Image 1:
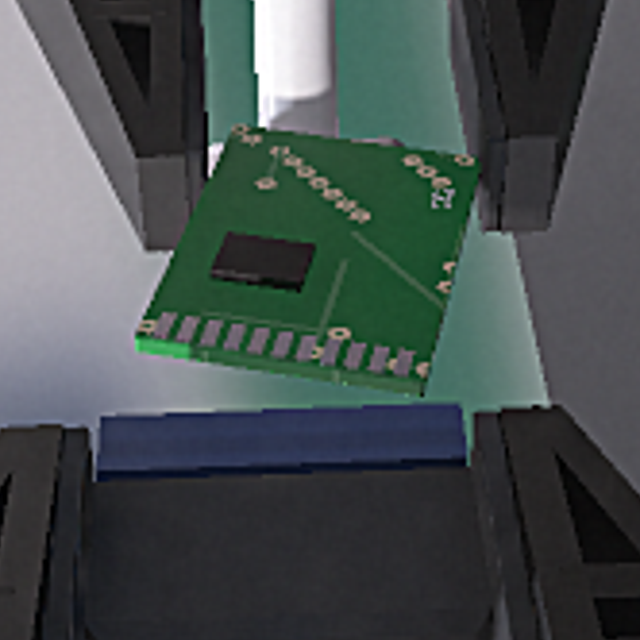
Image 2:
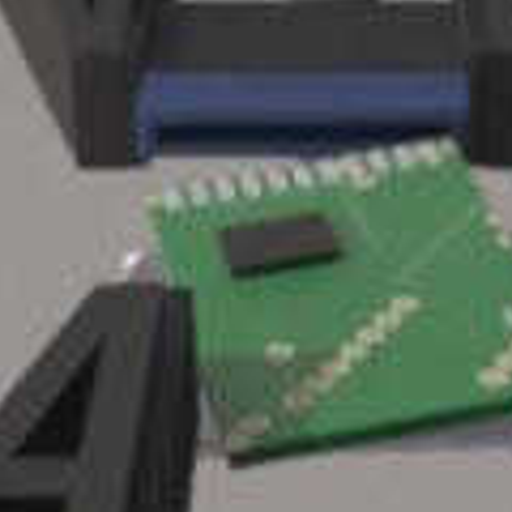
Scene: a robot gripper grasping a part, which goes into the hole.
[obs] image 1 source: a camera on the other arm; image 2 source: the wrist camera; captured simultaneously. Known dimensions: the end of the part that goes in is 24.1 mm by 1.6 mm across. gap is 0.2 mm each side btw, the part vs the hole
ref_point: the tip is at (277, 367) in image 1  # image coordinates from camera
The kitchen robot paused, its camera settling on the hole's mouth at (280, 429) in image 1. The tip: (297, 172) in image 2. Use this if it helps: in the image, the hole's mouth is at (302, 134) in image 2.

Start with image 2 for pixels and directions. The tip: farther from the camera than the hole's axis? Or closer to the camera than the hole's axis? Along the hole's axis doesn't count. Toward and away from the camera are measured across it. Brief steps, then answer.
Tip at (297, 172), hole at (302, 134)
Gap along the axis ≈ 10.8 mm
Pushed straight in, it lands at (301, 112)
Its miss has a component of 22.4 px closer to the camera
Scale that way ≈ 11.07 px/mm
Offset = 22.4 / 11.07 = 2.0 mm
Answer: Closer
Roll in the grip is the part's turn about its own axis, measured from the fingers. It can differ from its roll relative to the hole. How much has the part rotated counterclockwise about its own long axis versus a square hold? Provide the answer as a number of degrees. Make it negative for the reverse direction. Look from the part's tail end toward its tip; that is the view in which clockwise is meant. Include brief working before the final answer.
Across its tip, its midline runs from (144, 199) to (448, 146)
Square in the fingers, that would run from (143, 188) to (448, 157)
So it's rolled about 4° counterclockwise
Answer: 4
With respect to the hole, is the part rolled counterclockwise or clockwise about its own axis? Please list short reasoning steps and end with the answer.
Across its tip, its midline runs from (144, 199) to (448, 146)
Matched to the hole, that would run from (143, 189) to (448, 156)
So it's rolled about 4° counterclockwise
Answer: Counterclockwise
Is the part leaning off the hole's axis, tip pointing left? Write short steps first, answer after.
Tip at (297, 172)
30 mm back along its center line: (390, 369)
If it were straight, that would be at (286, 383)
The difference has a component of 104.0 px right
At about 15.33 px/mm, that's 104.0 / 15.33 = 6.8 mm
Its tail end leans asin(6.8 / 30) = 13° that way, so its tip points left
Answer: Yes
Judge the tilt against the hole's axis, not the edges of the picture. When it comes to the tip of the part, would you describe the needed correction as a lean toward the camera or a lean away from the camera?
Toward
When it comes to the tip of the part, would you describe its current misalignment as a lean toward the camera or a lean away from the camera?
Away
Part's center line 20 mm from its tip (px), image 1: (323, 239)
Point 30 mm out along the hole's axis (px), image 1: (272, 220)
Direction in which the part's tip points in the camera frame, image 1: [-0.23, 0.61, -0.76]
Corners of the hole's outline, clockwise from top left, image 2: (153, 124), (452, 123), (451, 144), (154, 145)
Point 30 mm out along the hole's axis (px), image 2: (292, 323)
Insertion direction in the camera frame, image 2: [0.01, -0.53, 0.85]
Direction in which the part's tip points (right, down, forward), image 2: [-0.22, -0.50, 0.84]
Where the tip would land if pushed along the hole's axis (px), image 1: (280, 450)
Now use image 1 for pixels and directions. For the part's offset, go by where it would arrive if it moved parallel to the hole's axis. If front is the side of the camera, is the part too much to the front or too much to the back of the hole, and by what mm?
Too much to the back, 2.0 mm.
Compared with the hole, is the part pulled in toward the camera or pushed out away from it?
Pushed out
